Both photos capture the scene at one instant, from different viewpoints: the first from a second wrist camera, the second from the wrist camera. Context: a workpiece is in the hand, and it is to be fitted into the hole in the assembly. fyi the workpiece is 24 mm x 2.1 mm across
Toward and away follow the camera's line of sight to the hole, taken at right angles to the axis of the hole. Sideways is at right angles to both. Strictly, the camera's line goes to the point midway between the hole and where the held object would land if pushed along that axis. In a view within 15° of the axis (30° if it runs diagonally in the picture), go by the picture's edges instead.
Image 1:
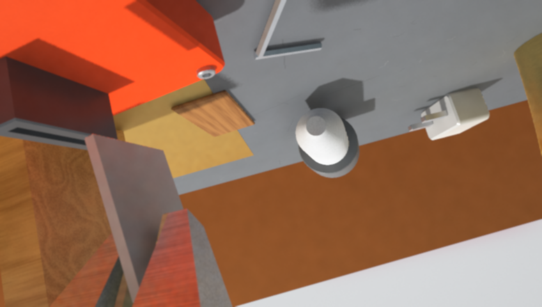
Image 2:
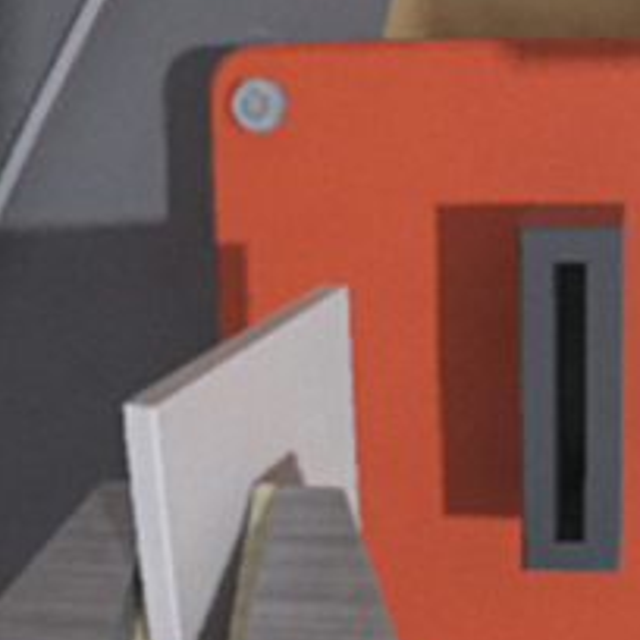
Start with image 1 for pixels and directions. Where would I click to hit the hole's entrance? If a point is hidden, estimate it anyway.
[60, 138]
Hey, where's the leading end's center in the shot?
[128, 144]
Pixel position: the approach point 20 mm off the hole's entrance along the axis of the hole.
[74, 222]
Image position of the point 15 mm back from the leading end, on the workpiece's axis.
[149, 208]
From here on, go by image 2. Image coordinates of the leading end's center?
[342, 431]
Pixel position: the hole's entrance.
[569, 406]
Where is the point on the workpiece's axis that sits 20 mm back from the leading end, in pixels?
[240, 525]
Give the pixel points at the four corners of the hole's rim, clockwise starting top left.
[552, 261], [586, 261], [585, 543], [554, 542]
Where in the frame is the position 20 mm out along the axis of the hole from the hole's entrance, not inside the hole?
[552, 491]
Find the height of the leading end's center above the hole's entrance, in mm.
7.5
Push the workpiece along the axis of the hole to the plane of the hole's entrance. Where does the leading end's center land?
[361, 404]
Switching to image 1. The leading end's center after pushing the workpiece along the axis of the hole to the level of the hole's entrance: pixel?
[121, 112]
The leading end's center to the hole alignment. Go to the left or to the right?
Left
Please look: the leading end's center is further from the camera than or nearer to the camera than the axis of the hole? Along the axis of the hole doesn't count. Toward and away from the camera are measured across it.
Nearer
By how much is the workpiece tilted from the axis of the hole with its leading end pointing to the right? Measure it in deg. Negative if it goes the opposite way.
-5
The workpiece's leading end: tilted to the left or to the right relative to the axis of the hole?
Left
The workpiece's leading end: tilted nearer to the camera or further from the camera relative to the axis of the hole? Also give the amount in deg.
5° further
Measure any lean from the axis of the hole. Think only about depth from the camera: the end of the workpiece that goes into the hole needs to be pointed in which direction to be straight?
Toward the camera
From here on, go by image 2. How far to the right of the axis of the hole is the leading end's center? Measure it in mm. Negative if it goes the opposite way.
-15.9
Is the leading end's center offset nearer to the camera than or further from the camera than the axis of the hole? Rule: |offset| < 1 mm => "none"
Further
